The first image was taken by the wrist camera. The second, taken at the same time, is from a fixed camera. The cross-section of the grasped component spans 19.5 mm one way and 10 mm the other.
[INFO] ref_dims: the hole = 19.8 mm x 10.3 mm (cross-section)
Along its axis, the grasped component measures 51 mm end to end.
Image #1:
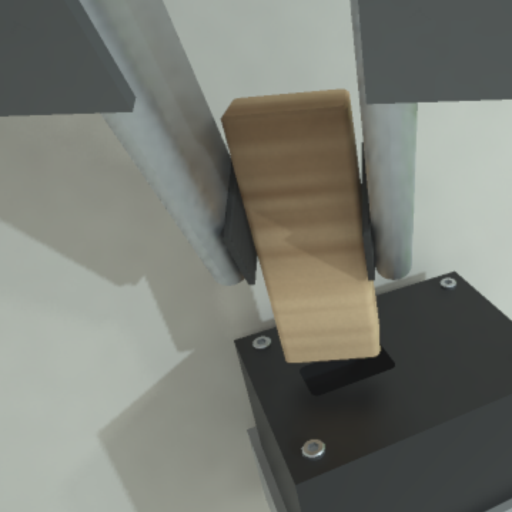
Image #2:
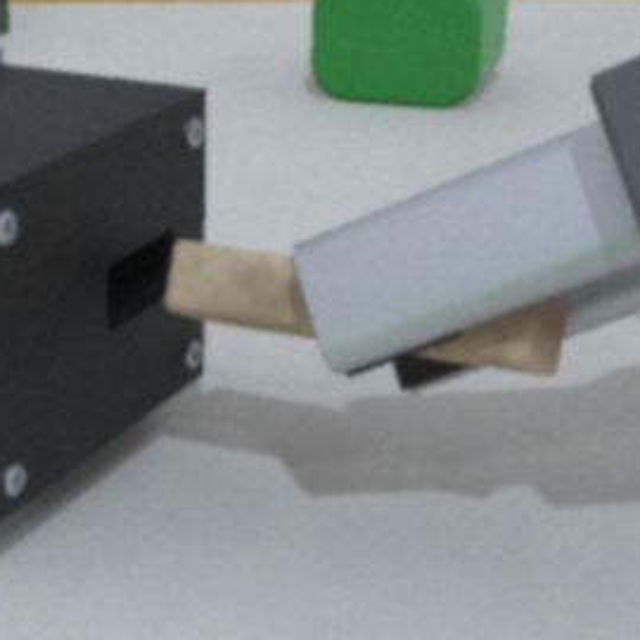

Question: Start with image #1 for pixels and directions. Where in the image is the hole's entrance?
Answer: x=347, y=367
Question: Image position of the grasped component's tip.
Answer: x=334, y=345
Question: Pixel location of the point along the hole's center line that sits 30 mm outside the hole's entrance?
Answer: x=334, y=250
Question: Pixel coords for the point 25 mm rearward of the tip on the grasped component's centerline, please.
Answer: x=314, y=244
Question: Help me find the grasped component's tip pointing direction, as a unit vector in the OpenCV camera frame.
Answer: [0.08, 0.80, 0.60]
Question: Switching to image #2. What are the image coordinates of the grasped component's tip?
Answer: x=194, y=282
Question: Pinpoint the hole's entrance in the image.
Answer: x=141, y=279
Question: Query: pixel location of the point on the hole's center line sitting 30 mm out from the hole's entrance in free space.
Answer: x=331, y=314
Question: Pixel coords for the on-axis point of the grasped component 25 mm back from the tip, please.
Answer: x=359, y=307
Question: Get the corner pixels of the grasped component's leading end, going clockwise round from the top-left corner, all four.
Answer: x=175, y=242, x=223, y=260, x=213, y=320, x=163, y=305
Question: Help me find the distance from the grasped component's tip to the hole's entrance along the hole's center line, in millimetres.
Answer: 7.5
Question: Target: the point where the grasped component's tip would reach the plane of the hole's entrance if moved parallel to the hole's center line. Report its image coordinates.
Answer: x=149, y=274
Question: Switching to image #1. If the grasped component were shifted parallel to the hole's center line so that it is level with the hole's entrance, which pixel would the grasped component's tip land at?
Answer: x=337, y=371
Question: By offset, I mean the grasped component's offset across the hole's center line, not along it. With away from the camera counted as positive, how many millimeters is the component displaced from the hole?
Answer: -0.8 mm
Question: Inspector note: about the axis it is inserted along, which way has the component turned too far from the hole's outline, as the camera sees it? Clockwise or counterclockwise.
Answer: clockwise
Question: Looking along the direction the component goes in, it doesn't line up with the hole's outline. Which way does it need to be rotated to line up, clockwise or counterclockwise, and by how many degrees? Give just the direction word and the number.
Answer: counterclockwise 25
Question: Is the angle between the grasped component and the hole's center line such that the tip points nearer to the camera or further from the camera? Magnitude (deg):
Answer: 1° further
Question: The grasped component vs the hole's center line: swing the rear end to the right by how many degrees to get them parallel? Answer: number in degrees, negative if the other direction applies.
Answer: 3
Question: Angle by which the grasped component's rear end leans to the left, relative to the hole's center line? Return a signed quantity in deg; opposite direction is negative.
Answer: 3
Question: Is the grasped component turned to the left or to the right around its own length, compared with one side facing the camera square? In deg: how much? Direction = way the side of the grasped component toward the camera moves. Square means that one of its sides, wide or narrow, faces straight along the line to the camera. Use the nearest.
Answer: 11° left
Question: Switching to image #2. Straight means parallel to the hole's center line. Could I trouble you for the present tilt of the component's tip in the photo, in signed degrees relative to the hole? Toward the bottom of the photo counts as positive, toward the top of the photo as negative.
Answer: +2°
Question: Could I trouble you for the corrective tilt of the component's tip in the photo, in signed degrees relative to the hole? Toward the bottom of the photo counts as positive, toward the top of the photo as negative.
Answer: -2°
